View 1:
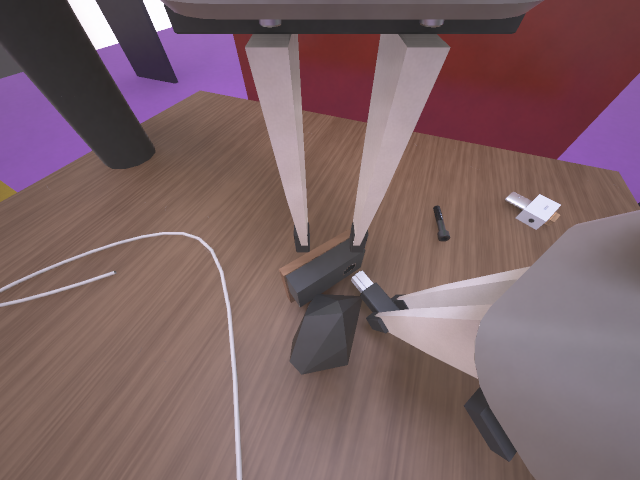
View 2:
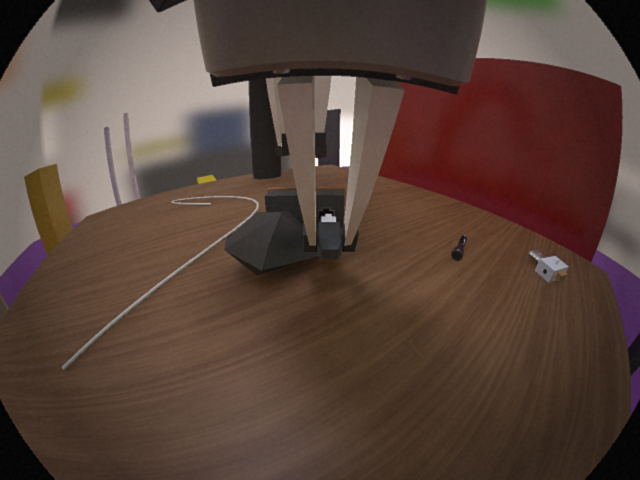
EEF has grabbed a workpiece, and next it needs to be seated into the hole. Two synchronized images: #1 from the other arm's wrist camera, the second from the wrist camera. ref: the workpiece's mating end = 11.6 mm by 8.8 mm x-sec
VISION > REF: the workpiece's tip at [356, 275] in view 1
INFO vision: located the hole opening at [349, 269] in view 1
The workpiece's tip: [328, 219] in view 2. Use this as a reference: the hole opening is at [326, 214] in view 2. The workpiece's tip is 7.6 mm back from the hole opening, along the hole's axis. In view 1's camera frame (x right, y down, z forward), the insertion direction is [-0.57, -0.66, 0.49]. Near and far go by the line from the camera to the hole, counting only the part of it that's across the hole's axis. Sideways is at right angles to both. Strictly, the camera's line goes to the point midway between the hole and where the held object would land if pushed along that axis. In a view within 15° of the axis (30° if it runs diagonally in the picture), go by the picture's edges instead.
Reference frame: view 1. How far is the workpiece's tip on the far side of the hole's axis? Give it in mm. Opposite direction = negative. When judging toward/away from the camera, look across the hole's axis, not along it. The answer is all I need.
2
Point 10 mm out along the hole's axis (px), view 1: [357, 277]
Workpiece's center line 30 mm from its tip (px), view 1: [379, 303]
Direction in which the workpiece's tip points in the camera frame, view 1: [-0.56, -0.70, 0.44]
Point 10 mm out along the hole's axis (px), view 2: [326, 219]
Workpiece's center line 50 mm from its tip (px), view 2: [330, 254]
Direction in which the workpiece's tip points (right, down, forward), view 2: [0.01, -0.51, 0.86]
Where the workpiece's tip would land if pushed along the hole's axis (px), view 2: [328, 216]
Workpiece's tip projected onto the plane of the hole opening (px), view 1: [350, 269]
